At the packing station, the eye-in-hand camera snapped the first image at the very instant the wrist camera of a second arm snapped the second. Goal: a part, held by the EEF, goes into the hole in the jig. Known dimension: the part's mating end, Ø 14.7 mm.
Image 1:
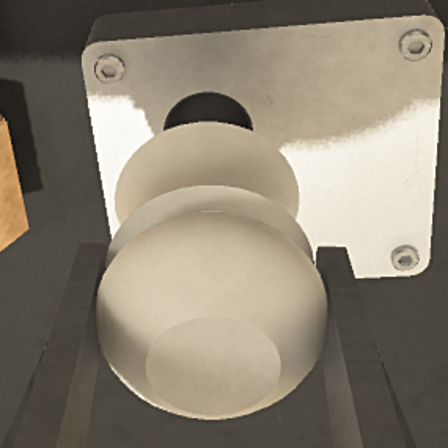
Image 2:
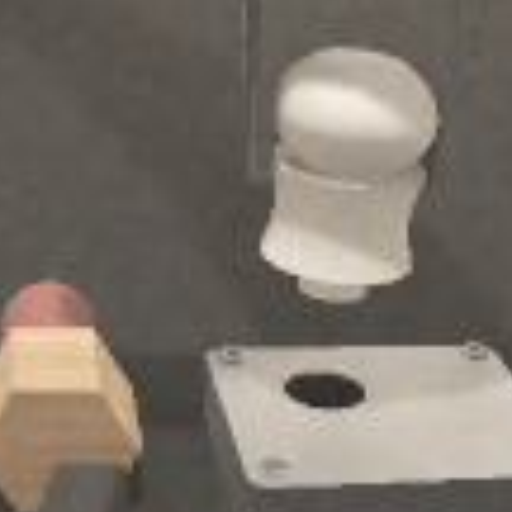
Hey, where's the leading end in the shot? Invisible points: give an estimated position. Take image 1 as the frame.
[205, 180]

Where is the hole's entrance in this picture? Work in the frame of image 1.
[208, 132]

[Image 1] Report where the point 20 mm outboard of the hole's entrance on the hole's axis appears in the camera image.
[206, 184]

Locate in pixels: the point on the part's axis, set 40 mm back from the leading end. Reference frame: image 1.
[211, 331]

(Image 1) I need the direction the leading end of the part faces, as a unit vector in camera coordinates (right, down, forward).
[0.03, -0.52, 0.85]

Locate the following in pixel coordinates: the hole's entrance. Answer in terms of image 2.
[324, 389]

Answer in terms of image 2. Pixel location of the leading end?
[331, 288]

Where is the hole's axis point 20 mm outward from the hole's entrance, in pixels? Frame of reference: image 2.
[332, 305]

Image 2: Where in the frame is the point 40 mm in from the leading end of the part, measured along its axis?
[356, 97]

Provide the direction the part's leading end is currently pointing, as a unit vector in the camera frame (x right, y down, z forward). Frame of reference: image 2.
[-0.13, 0.84, 0.52]

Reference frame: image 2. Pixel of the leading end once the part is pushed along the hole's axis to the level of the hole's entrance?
[322, 384]

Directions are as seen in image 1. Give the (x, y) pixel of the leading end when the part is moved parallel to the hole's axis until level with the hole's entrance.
[207, 121]

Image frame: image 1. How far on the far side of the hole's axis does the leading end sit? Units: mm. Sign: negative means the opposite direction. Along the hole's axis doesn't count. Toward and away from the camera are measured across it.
-2.4

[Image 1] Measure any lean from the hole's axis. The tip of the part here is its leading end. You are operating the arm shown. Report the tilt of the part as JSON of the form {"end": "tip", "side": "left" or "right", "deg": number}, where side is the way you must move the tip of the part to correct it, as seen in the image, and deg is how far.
{"end": "tip", "side": "right", "deg": 2}

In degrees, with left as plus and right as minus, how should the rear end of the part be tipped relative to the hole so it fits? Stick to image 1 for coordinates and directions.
+2°
